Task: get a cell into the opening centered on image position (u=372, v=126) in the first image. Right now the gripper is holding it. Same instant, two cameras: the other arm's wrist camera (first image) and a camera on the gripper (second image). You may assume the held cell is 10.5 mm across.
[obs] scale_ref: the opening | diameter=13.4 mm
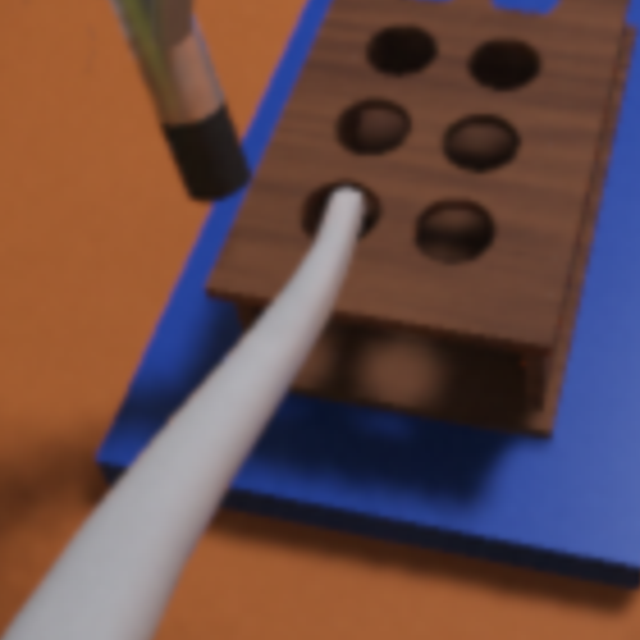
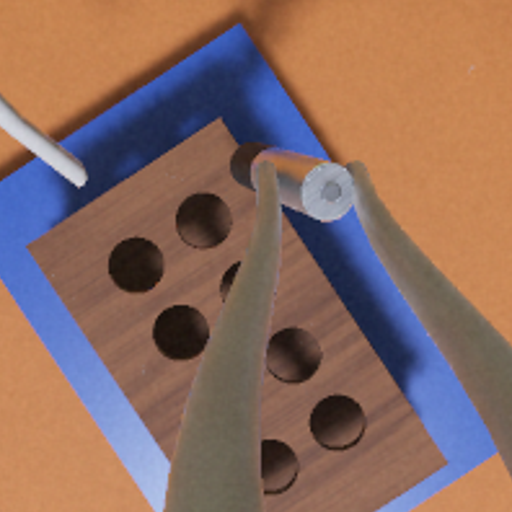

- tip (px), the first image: [219, 184]
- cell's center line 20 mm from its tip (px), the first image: [178, 76]
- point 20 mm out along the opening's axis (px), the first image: [360, 43]
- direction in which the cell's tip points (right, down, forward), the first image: [0.18, 0.82, 0.55]
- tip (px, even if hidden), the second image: [251, 164]
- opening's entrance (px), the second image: [248, 288]
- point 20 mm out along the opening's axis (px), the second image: [250, 306]
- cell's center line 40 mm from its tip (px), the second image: [320, 189]
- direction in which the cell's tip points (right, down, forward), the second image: [-0.29, -0.07, 0.96]
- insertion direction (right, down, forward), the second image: [0.00, -0.01, 1.00]
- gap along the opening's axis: 9.8 mm
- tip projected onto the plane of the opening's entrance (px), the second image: [250, 162]
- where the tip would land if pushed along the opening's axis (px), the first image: [231, 222]

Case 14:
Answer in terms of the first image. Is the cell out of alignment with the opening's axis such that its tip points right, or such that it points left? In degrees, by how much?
right, 5 deg

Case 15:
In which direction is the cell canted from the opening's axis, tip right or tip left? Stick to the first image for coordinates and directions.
right

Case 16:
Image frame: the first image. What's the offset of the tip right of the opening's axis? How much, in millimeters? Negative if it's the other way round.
-26.1

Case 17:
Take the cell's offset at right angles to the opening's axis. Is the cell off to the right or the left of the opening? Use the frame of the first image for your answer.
It's off to the left.

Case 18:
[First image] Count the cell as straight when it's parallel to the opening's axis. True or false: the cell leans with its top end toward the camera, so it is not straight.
False

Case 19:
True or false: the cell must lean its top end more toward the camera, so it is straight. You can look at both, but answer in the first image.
True

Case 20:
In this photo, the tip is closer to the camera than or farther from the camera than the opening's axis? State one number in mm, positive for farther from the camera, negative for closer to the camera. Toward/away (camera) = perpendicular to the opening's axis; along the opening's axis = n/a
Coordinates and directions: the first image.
-14.1

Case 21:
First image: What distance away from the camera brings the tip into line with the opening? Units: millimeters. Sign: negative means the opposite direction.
+14.1

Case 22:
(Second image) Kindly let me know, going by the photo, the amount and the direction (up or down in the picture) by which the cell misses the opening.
Up, 29.7 mm

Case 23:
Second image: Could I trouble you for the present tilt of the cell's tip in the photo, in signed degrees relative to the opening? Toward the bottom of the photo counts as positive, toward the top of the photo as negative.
-3°

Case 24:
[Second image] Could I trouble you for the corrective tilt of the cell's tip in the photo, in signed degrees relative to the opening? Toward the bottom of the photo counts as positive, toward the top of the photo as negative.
+3°
